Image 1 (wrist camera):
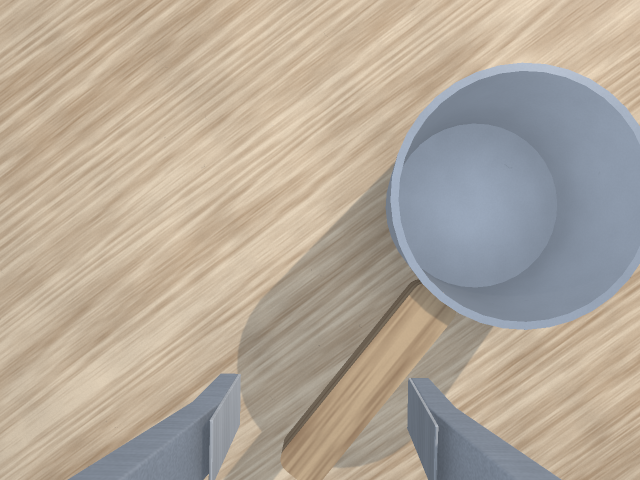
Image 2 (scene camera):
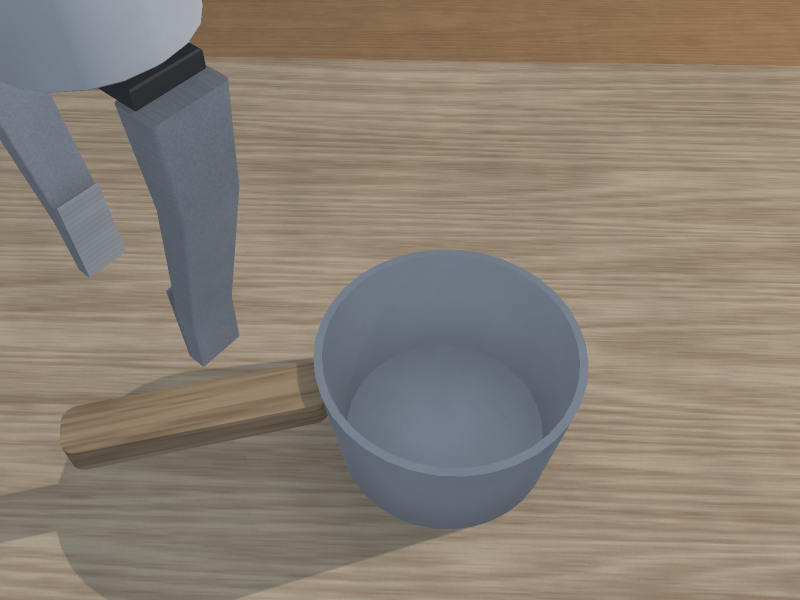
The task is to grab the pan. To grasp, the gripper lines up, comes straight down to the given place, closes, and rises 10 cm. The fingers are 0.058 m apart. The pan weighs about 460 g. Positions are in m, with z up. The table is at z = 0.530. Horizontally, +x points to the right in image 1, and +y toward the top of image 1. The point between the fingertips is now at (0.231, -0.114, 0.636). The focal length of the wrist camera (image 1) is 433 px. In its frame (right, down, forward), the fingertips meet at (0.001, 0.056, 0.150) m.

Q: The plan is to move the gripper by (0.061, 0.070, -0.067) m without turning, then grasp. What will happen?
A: A finger hits the pan on the way in.

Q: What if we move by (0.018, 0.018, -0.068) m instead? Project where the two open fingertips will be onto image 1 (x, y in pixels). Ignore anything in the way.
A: (302, 312) and (418, 315)

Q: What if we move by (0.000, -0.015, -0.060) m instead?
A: (265, 383) and (384, 385)

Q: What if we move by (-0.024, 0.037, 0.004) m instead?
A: (167, 293) and (338, 297)

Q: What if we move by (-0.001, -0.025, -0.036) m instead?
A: (254, 423) and (388, 427)
